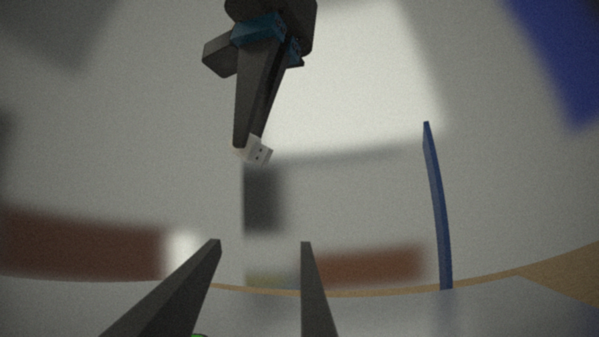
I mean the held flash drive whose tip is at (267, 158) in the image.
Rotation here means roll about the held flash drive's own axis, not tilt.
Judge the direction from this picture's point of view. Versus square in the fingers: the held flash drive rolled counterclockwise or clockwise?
counterclockwise

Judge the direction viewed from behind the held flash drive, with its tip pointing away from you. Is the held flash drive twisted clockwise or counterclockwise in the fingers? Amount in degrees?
9 degrees clockwise

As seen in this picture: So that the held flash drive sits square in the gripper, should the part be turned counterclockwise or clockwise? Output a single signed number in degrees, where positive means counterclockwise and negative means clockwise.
-9

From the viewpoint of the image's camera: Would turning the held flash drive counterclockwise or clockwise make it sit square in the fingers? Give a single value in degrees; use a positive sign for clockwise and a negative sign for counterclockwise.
9
